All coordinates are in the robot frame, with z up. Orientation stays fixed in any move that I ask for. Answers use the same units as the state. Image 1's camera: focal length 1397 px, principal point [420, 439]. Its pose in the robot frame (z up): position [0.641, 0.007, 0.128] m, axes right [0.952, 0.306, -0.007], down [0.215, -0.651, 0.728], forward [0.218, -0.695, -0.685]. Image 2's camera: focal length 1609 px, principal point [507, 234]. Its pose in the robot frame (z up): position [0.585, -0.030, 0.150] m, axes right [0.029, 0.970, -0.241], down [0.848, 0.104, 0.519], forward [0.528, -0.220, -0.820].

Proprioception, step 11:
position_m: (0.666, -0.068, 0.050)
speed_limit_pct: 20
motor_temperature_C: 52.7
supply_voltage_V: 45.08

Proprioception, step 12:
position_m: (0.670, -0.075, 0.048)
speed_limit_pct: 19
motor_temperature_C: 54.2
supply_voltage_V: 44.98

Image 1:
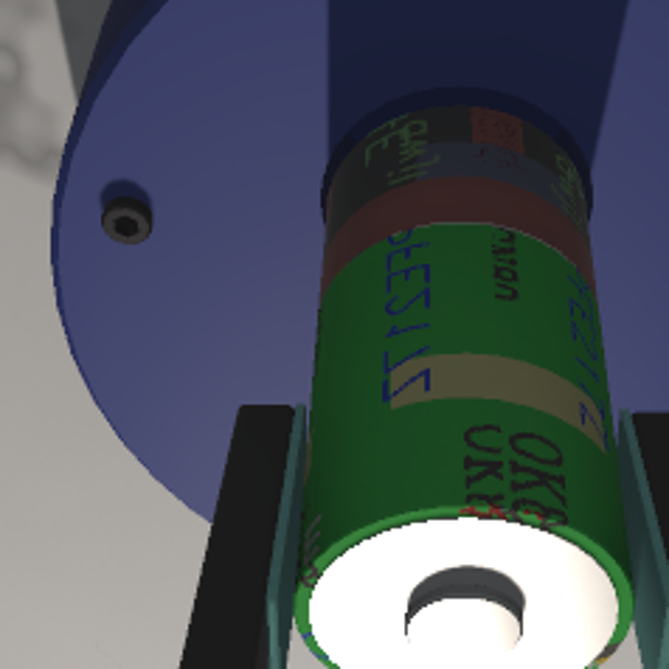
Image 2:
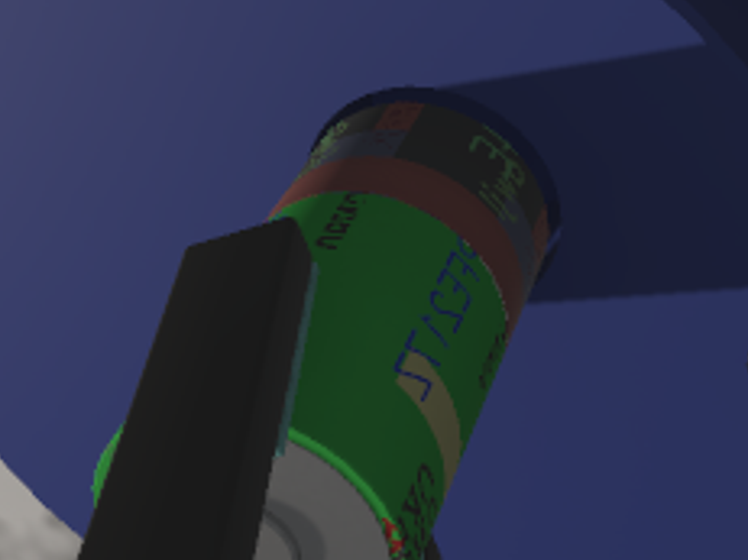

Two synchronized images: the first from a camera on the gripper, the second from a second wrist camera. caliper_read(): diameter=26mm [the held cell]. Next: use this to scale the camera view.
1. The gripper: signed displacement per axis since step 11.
(0.004, -0.007, -0.002)
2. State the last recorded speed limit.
19%
